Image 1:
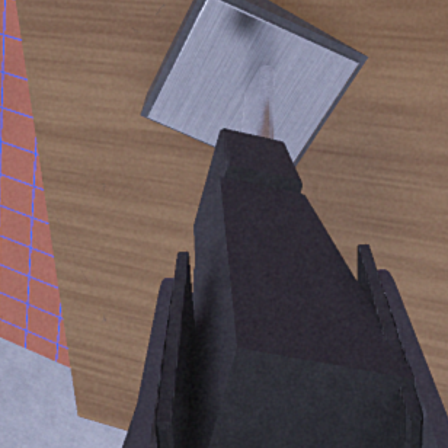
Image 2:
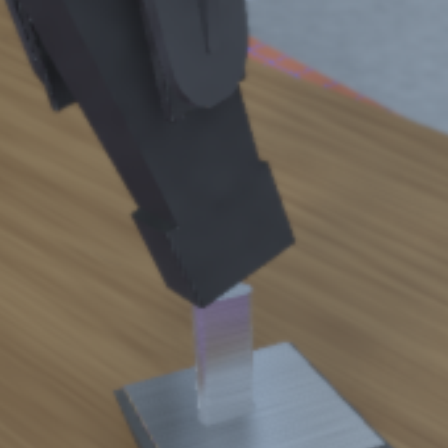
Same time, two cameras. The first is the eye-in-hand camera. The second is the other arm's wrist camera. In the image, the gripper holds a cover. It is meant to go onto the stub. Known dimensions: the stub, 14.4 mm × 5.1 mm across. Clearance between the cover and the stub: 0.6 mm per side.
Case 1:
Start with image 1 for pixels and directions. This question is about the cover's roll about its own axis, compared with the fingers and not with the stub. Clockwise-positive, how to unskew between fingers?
-18°
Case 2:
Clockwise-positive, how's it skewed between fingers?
+18°
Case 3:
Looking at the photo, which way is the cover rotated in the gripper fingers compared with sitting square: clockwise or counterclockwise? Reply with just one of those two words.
clockwise
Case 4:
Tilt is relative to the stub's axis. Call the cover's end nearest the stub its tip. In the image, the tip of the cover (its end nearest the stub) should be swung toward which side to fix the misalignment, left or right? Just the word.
right
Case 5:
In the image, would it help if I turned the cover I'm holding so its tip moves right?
Yes
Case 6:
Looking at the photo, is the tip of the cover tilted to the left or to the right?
To the left.
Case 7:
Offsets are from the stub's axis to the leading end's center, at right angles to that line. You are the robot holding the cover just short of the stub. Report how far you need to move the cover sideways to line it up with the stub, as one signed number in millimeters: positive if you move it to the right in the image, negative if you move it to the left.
+3.6 mm
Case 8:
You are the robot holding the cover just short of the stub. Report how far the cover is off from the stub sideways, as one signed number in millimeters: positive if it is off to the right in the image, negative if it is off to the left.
-3.6 mm
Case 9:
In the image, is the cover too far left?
Yes
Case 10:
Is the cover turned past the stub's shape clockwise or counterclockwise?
counterclockwise
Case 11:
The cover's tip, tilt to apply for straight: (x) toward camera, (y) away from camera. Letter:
x
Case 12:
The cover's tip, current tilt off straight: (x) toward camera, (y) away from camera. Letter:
y
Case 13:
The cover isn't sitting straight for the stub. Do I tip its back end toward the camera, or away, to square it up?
Away
